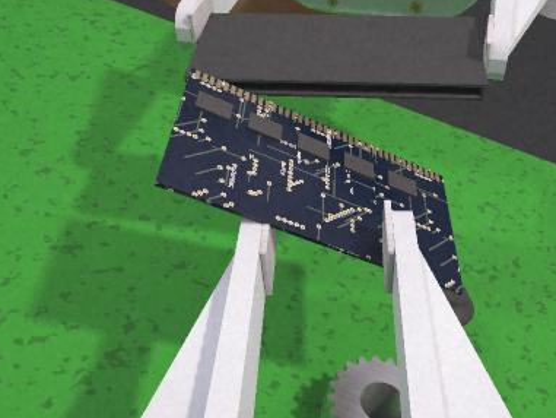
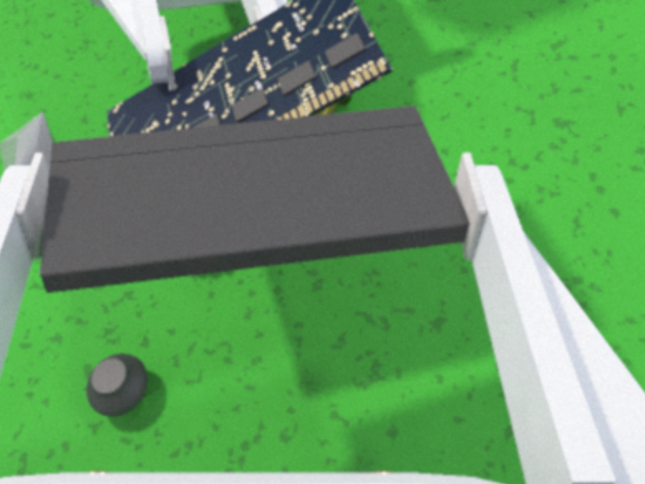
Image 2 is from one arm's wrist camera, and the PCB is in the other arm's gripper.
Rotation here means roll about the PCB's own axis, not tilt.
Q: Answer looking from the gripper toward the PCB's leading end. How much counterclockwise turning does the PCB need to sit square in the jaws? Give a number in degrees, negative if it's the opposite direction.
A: 28.8
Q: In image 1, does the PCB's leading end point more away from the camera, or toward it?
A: away
